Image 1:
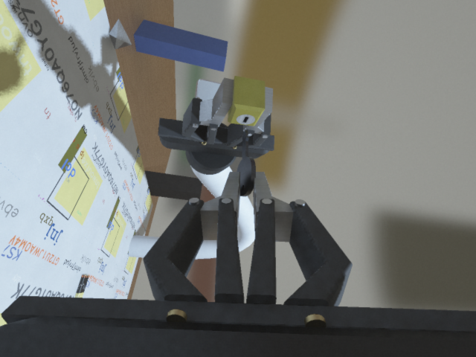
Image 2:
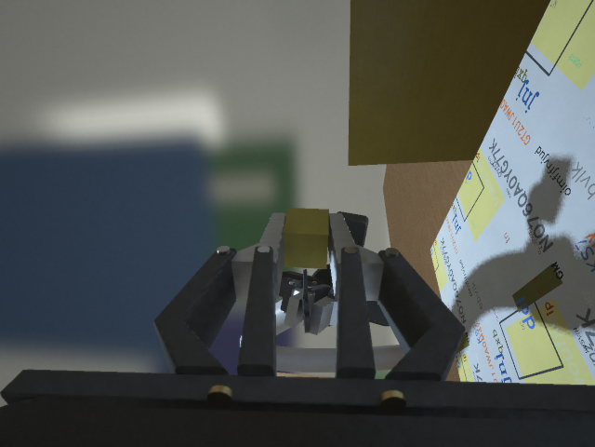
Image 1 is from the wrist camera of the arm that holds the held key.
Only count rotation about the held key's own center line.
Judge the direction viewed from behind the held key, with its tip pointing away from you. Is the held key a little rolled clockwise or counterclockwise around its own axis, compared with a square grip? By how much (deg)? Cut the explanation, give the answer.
clockwise, 24 degrees
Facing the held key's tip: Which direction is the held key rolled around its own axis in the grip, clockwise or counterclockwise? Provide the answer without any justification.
counterclockwise
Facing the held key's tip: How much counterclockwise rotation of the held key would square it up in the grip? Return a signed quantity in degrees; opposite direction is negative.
-24
